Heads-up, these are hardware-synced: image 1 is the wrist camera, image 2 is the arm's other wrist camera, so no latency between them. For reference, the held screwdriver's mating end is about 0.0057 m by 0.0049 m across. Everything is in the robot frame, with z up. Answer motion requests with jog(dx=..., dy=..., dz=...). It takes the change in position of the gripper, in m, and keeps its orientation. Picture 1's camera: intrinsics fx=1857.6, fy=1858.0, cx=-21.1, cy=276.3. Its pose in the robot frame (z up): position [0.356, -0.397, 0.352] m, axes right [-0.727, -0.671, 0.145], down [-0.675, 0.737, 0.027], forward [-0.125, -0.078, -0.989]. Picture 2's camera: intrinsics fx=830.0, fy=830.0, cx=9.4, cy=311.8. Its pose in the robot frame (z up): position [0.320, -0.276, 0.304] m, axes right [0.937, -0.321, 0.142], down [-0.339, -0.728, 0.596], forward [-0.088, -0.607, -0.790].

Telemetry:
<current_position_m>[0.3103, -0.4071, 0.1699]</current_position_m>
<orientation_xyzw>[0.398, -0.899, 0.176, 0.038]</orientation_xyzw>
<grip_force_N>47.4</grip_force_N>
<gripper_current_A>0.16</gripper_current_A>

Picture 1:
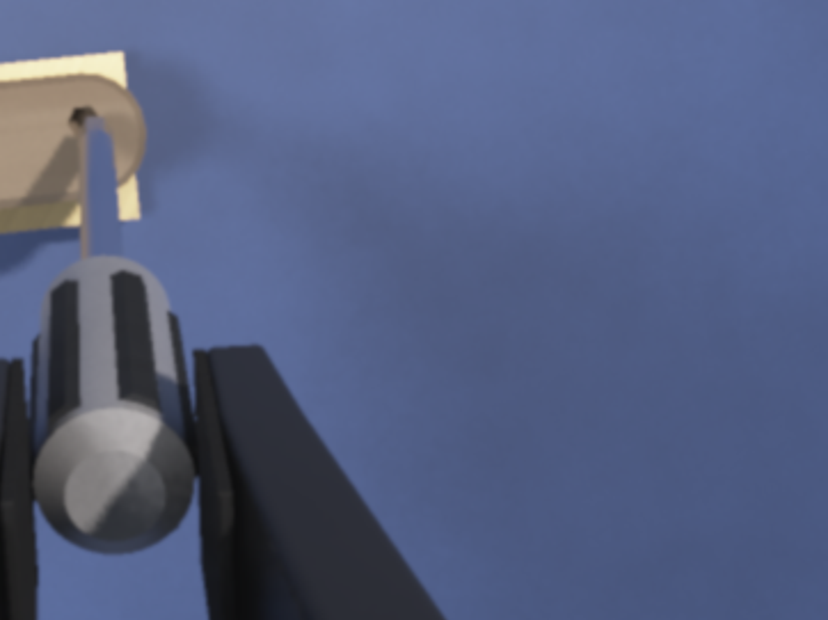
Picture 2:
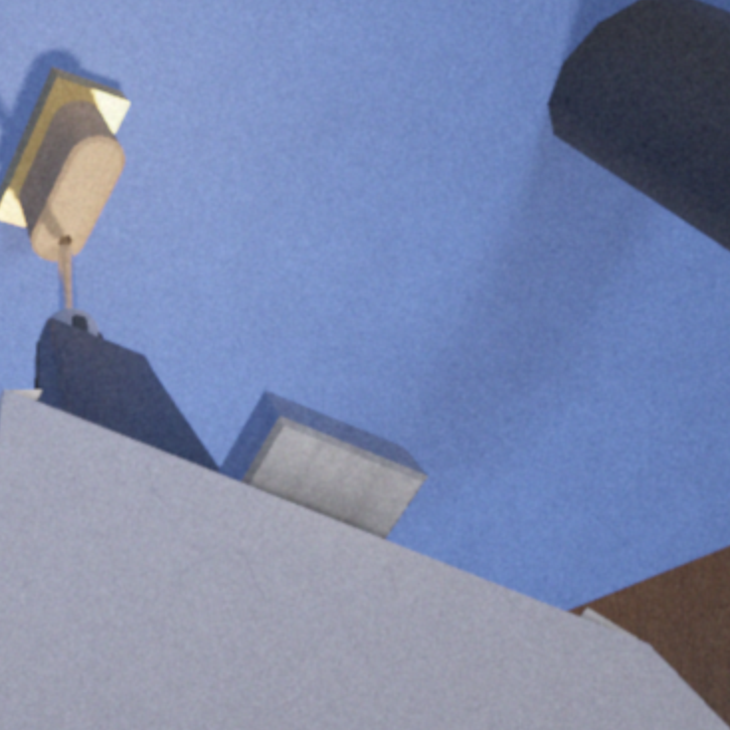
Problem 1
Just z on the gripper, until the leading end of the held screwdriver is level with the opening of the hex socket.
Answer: jog(dx=0.0000, dy=0.0000, dz=-0.0076)

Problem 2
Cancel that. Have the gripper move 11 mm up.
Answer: jog(dx=0.0000, dy=0.0000, dz=0.0110)
